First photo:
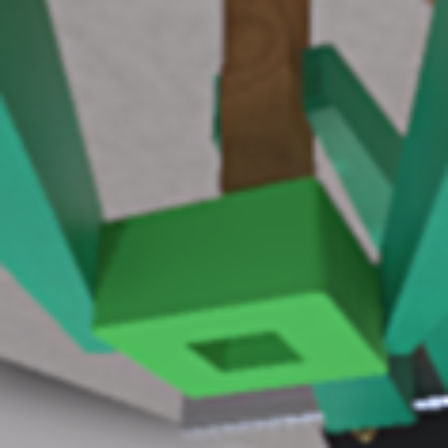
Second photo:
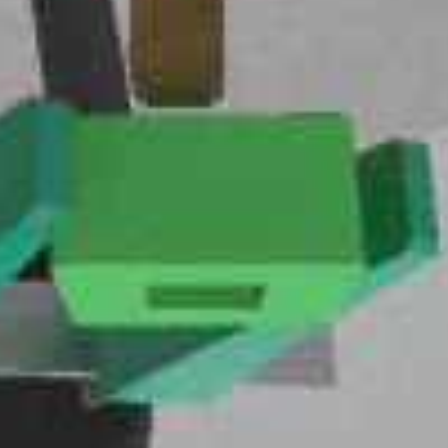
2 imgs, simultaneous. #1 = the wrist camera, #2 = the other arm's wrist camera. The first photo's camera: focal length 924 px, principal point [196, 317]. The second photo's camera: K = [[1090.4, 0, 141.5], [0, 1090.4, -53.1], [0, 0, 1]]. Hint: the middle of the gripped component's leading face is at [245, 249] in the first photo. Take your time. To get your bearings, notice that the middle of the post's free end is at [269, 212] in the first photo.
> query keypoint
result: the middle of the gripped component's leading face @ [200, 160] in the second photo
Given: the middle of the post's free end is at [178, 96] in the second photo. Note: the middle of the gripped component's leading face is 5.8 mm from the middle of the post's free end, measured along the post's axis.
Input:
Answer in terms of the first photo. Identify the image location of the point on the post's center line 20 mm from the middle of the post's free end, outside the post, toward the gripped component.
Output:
[270, 363]
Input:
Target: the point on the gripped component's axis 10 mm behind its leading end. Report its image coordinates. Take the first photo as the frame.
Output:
[246, 327]
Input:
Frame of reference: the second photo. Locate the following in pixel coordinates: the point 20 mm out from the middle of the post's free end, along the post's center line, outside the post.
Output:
[180, 306]
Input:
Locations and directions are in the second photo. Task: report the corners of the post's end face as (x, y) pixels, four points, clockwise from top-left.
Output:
[144, 86], [210, 85], [209, 106], [147, 107]
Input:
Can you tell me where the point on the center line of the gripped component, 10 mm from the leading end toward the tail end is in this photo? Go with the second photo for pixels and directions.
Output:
[203, 263]
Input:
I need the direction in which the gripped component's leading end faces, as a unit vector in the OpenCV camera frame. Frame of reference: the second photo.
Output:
[0.00, -0.87, 0.49]
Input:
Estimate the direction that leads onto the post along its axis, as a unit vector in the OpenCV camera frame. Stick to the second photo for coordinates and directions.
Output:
[0.00, -0.89, 0.46]
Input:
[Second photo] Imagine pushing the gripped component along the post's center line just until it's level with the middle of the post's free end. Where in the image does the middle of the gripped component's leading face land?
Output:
[199, 103]
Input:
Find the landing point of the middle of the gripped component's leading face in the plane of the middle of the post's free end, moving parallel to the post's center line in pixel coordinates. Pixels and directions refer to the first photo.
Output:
[246, 207]
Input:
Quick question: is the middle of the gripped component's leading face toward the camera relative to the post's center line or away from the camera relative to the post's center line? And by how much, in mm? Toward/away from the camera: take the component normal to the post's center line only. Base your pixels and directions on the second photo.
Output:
Away, 2 mm
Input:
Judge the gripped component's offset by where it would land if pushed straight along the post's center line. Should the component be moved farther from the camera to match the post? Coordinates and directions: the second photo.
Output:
No
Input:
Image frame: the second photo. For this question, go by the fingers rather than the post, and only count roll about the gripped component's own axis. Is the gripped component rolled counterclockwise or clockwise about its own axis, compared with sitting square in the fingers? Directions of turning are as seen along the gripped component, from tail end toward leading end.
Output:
Counterclockwise
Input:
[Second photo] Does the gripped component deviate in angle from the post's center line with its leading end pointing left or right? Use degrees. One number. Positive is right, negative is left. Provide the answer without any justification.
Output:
0
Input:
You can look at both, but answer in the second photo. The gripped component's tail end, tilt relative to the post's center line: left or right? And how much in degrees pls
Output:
0°
